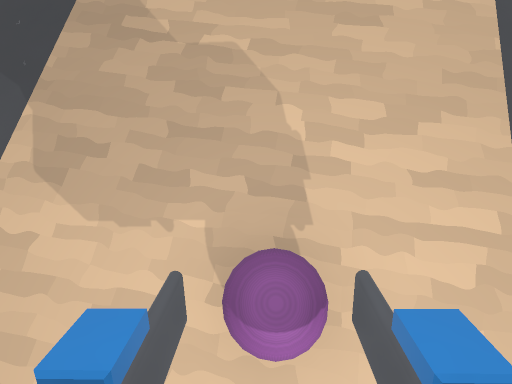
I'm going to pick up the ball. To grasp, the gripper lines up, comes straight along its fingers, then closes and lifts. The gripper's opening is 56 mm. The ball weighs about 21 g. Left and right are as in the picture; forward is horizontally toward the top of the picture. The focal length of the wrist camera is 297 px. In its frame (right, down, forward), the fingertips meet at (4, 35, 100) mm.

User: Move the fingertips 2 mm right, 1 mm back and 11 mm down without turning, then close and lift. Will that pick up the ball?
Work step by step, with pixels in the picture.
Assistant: Open fingertips: (199, 299) and (350, 299)
Their height above the table: 26 mm
Way in: clear.
The fingers overlap it by 16 mm from their tips.
Width at the pads: 38 mm
Once gripped, the pads press on it about 15° from head-on.
Weight: about 21 g
Center of mass: (274, 301)
The pads can hold that.
Answer: Yes

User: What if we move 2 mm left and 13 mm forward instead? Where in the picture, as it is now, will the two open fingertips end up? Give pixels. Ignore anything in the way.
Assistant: (182, 258) and (342, 257)

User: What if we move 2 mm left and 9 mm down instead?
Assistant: (188, 296) and (341, 296)

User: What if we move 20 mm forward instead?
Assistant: (190, 236) and (346, 235)

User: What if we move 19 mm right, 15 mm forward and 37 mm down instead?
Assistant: (248, 262) and (369, 262)

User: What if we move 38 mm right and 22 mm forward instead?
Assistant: (296, 232) and (456, 231)
